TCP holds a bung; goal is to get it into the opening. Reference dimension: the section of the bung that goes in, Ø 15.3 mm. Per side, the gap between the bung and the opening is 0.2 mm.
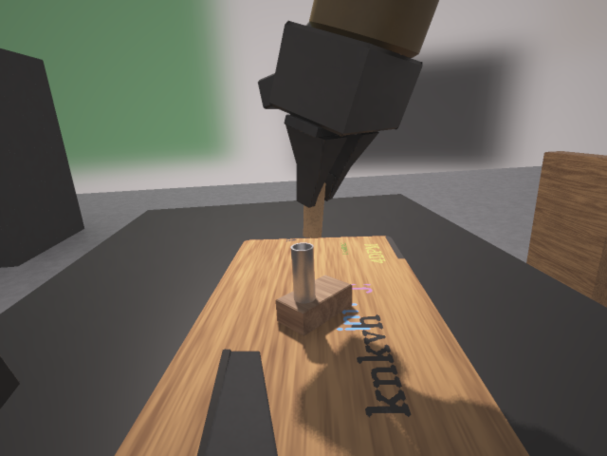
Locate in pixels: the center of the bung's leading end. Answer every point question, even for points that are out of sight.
(312,236)
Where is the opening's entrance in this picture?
(302,246)
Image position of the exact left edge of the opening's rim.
(292,247)
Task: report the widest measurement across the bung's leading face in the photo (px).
18 px
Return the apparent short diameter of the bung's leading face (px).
4 px
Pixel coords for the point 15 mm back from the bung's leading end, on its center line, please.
(313,217)
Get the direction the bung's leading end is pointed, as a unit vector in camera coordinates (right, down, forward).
[-0.05, 0.98, 0.18]
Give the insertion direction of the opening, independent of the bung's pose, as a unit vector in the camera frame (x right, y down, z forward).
[0.05, 0.95, 0.30]
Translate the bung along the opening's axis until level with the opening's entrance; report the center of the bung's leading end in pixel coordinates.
(312,248)
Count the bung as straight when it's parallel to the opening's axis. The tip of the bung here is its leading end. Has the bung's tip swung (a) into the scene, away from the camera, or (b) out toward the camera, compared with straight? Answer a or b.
b
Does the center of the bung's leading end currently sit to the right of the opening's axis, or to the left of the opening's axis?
Right
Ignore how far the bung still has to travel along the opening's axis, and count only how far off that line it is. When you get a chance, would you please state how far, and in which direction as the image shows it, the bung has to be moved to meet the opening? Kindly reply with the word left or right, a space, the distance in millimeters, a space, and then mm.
left 8 mm
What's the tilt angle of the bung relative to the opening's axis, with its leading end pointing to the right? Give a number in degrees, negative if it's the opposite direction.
-5.3
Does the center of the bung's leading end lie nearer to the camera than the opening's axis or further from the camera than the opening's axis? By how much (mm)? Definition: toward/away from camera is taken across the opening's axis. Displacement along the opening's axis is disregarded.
Hard to tell from this view: probably between 12 mm nearer and 2 mm nearer. A closer look or another angle would help.
